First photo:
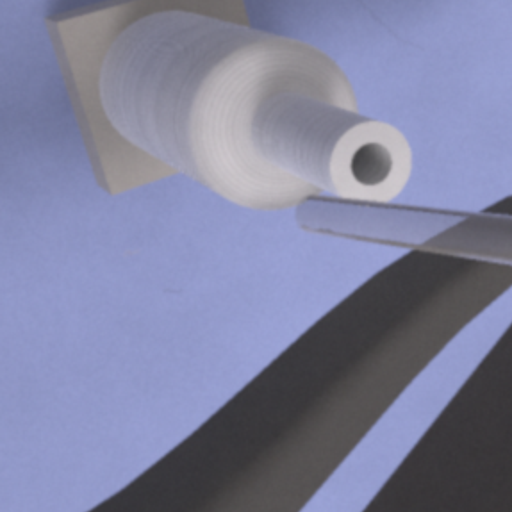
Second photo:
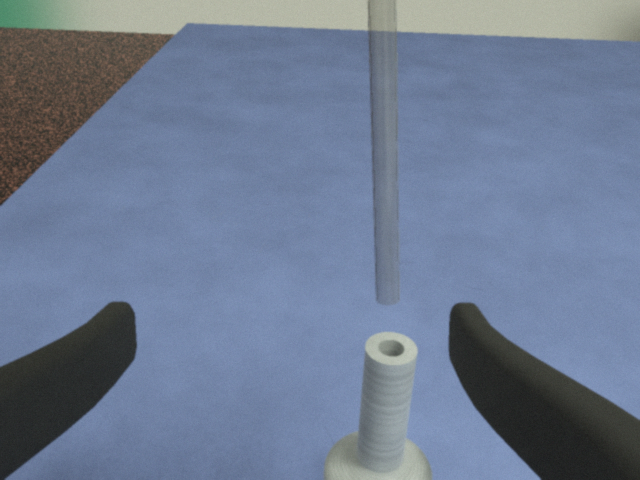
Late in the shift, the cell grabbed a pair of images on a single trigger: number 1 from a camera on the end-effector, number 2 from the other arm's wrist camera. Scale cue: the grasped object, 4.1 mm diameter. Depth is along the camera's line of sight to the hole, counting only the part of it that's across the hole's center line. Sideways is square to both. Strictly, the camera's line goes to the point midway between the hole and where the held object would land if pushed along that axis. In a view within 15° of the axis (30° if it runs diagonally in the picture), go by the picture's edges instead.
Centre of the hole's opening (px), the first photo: (371, 164)
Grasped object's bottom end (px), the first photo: (313, 213)
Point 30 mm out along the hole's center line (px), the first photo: (477, 207)
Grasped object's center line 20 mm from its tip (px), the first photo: (404, 225)
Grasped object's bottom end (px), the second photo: (387, 299)
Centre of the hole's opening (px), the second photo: (391, 348)
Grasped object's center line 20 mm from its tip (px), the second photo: (385, 187)
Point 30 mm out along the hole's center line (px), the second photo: (405, 219)
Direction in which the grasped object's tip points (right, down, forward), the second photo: [0.06, 0.92, 0.38]
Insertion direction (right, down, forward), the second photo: [-0.03, 0.87, 0.50]
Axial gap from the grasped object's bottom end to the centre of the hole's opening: 22.6 mm
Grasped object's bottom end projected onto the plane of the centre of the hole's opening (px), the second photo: (377, 399)
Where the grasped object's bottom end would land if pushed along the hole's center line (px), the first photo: (246, 178)

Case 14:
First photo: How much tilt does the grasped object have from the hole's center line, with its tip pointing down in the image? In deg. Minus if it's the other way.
9

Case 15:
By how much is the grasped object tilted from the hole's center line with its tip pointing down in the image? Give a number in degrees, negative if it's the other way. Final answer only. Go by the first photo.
9

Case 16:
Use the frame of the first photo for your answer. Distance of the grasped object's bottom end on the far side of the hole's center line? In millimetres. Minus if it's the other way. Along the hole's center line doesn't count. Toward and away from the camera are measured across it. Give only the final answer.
-13.6

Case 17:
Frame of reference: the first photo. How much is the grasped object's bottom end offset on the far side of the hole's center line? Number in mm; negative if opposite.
-13.6

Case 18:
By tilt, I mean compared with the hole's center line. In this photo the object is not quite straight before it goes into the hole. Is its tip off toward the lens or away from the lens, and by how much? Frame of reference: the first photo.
Toward the lens, 2°

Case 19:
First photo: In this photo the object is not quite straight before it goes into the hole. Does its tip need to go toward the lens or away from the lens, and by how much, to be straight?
Away from the lens, 2°
